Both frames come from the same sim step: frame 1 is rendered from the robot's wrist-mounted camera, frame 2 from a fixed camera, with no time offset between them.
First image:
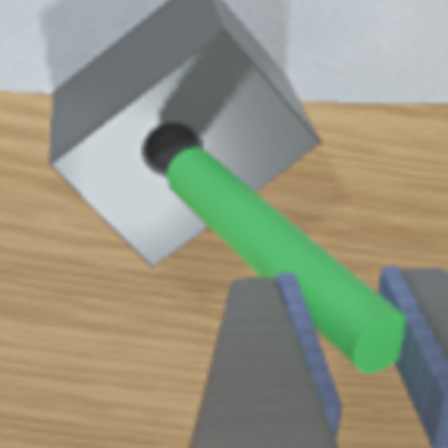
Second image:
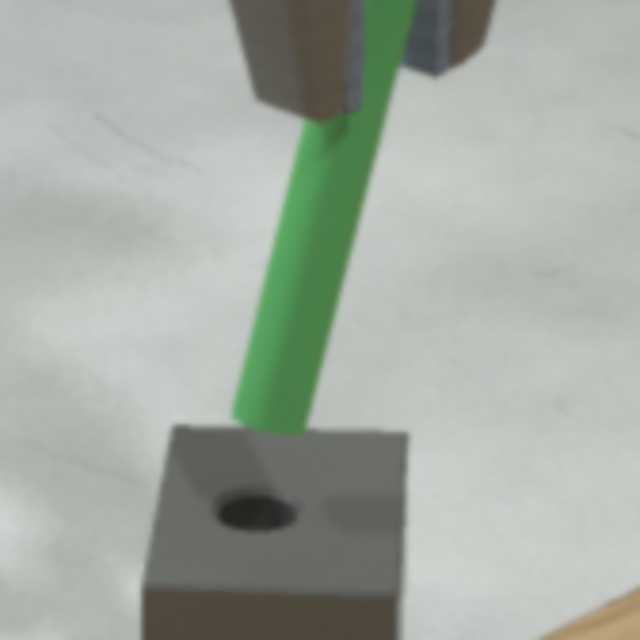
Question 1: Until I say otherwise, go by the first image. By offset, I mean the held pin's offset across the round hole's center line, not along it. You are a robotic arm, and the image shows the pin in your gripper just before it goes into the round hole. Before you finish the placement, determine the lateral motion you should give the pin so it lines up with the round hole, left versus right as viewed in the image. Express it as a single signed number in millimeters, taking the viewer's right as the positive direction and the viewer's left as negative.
-1.8 mm

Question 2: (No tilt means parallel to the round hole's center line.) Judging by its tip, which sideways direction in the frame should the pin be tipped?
Right

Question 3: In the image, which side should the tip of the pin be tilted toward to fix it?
Right
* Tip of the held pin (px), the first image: (191, 172)
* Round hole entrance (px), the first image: (172, 149)
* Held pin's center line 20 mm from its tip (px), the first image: (266, 240)
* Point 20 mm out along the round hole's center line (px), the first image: (186, 217)
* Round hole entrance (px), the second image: (257, 508)
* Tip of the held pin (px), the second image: (267, 423)
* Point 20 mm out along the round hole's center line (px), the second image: (257, 317)
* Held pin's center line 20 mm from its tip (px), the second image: (320, 216)
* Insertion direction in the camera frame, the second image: [0.03, 0.86, 0.50]
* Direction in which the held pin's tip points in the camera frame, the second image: [-0.22, 0.94, 0.27]
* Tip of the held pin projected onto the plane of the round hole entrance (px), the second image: (267, 500)
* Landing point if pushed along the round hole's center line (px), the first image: (185, 147)

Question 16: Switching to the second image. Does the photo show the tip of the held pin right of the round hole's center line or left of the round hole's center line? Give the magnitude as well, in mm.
0.9 mm right
